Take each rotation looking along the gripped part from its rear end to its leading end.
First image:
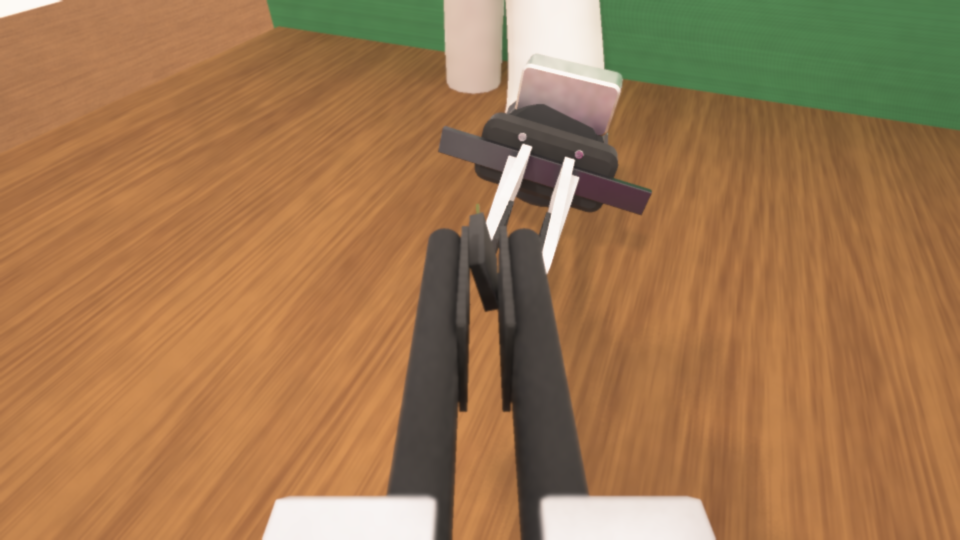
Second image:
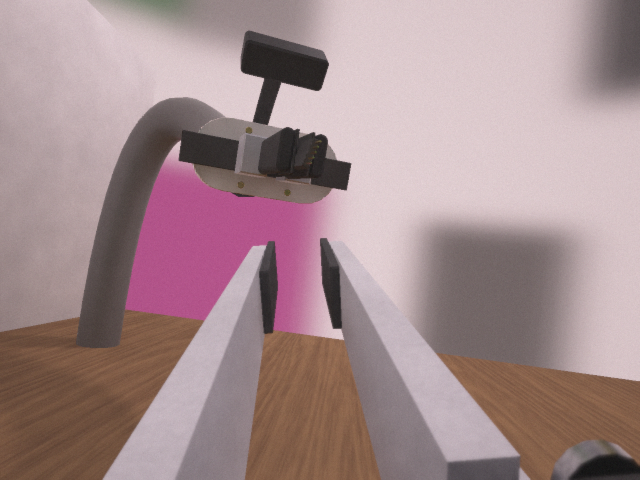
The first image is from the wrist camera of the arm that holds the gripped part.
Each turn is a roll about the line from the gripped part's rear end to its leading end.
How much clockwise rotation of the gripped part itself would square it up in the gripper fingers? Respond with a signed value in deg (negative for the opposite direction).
15
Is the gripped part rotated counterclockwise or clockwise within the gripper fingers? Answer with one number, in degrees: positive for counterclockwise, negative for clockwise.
15
